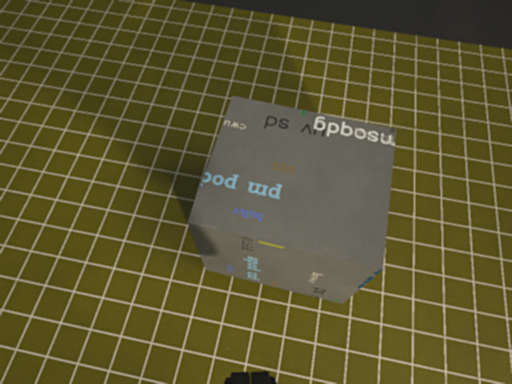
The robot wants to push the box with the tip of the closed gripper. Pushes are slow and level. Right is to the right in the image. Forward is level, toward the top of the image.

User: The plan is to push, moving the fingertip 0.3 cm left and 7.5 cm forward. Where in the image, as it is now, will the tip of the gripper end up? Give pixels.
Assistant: [245, 205]

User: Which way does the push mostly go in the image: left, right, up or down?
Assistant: up

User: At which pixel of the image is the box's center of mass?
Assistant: [291, 206]

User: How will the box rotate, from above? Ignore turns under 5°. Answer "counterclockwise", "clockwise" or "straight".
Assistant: clockwise

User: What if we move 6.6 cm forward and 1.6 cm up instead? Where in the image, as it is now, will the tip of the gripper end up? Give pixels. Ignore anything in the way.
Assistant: [251, 206]

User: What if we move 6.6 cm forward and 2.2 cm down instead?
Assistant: [251, 239]
